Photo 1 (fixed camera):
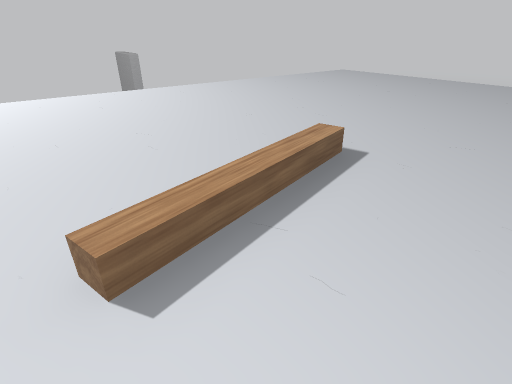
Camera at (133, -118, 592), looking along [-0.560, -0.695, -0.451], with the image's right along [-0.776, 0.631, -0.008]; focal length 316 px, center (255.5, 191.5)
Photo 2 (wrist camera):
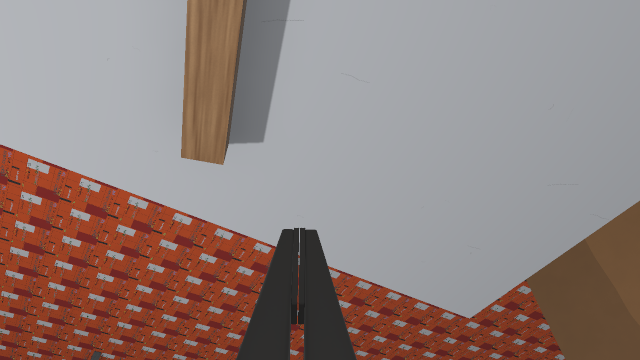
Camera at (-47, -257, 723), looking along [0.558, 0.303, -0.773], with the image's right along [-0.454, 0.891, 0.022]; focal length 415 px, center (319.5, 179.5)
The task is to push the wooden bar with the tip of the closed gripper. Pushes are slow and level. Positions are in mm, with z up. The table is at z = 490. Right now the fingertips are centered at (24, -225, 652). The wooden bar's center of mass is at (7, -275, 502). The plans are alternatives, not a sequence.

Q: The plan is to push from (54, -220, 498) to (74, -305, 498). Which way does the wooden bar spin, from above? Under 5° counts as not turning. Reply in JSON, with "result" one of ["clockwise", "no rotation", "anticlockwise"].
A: {"result": "clockwise"}

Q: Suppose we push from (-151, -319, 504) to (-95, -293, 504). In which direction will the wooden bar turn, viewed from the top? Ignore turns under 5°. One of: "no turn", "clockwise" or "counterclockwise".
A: no turn

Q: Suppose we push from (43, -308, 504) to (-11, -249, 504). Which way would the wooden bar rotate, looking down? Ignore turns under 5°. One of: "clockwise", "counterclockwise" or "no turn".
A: counterclockwise

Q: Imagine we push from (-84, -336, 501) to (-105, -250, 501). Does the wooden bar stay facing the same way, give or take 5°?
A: No.

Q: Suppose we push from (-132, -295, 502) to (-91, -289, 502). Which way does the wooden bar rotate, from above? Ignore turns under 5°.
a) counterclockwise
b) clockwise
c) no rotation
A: c

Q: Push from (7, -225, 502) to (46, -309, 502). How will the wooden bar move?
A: It slides, and turns clockwise by about 30° (seen from above).
